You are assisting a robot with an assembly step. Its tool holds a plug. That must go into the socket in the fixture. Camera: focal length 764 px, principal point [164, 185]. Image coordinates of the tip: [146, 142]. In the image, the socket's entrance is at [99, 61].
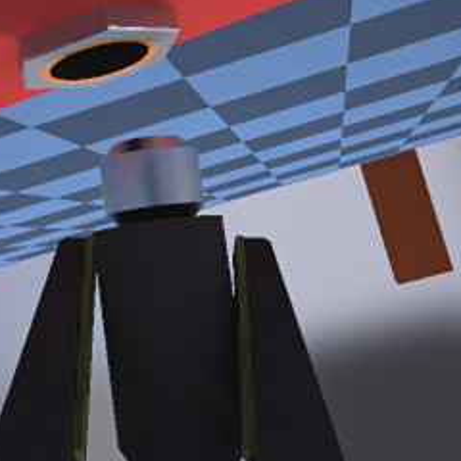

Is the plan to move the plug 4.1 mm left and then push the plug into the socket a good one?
Not yet. Tilt the plug's back end 7 degrees right, pivoting on its tip. Then make that move, and slide it straight in.
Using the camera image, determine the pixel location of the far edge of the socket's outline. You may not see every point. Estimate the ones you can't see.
[104, 75]
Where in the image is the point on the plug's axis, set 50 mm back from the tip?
[186, 446]
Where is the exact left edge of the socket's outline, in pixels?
[50, 74]
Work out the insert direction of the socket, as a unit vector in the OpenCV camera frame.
[-0.26, -0.96, 0.13]
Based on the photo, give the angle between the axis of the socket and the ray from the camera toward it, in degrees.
73 degrees
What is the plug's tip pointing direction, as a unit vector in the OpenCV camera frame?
[-0.13, -0.98, 0.12]
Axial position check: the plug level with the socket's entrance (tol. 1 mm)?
No
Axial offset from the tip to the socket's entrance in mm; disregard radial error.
15.6 mm
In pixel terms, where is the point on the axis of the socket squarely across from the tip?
[122, 148]
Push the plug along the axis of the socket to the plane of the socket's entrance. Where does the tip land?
[123, 56]
